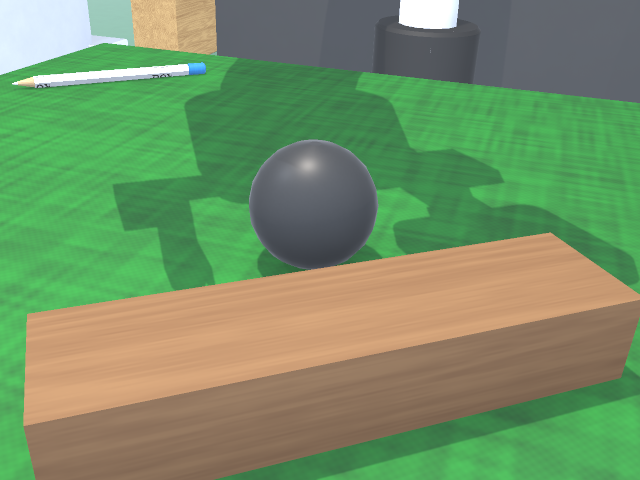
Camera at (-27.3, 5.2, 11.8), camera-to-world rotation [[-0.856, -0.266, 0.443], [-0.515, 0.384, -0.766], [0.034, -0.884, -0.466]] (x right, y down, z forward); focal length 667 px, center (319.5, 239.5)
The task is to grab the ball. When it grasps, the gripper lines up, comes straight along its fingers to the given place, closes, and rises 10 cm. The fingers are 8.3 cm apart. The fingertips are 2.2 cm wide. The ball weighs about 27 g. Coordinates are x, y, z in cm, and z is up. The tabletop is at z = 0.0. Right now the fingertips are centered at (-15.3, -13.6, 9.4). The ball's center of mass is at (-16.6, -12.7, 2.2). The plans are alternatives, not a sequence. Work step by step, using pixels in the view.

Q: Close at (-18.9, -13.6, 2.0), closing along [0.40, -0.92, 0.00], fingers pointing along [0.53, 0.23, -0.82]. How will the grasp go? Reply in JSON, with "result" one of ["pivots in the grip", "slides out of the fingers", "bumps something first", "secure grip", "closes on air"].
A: Open fingertips: (376, 279) and (388, 172)
Their height above the table: 2.0 cm
Way in: a finger hits the wooden bar at (439, 268).
Answer: {"result": "bumps something first"}

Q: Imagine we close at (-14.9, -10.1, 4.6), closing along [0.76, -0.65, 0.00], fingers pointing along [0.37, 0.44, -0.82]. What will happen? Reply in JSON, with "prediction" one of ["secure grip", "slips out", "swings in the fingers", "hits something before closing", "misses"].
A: Open fingertips: (199, 110) and (254, 203)
Their height above the table: 4.6 cm
Way in: clear.
Between the pads: nothing. They close 0.7 cm to the side of it.
Answer: {"prediction": "misses"}
